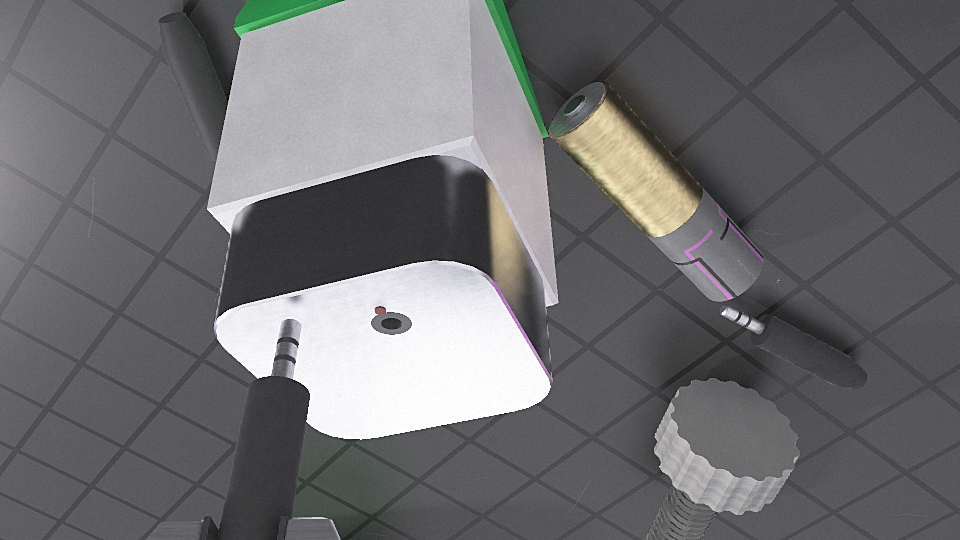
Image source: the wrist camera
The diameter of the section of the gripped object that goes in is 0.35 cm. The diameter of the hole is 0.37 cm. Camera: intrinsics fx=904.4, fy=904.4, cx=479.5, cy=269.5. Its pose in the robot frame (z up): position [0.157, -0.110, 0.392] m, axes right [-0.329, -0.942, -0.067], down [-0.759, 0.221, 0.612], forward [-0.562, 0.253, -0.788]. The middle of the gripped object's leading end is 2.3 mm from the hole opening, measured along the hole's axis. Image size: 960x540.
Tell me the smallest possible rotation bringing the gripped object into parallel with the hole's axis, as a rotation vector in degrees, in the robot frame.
[0, -5, 0]
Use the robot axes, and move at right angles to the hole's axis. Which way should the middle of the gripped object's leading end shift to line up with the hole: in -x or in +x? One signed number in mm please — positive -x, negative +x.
9.2
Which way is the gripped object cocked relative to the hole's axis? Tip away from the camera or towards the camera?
away
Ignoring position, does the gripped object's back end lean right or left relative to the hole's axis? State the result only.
left
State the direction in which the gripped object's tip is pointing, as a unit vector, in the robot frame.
[0.20, 0.00, -0.98]
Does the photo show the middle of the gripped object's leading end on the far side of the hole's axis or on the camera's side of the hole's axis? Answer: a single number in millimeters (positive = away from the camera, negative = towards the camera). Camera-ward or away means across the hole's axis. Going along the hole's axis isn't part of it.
-1.7
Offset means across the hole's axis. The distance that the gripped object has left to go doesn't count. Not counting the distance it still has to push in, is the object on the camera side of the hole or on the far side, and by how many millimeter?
On the camera side, 1.7 mm.
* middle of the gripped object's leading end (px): (291, 323)
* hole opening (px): (391, 323)
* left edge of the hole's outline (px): (380, 322)
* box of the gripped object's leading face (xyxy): [284, 318, 298, 327]
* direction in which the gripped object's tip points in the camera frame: [0.00, -0.75, 0.66]
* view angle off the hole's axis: 57 degrees
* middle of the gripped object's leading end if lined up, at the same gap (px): (391, 334)
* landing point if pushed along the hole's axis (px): (292, 311)
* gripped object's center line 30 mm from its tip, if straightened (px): (271, 492)
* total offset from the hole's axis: 16.9 mm
